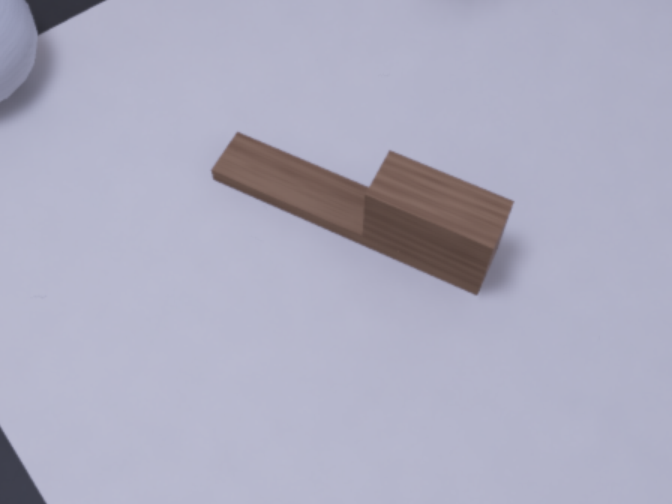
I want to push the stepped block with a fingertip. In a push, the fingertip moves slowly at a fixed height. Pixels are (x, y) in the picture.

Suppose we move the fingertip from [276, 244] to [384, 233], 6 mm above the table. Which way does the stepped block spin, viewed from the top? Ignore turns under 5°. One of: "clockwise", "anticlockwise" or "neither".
clockwise
